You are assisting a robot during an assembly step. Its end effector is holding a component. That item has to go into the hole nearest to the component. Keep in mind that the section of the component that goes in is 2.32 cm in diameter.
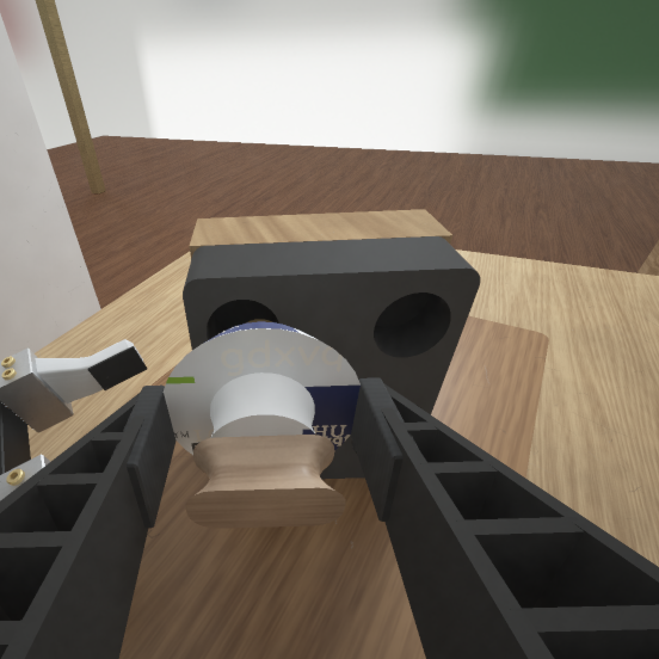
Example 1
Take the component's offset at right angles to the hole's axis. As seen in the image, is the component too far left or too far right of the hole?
Too far right
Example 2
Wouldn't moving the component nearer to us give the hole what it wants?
Yes
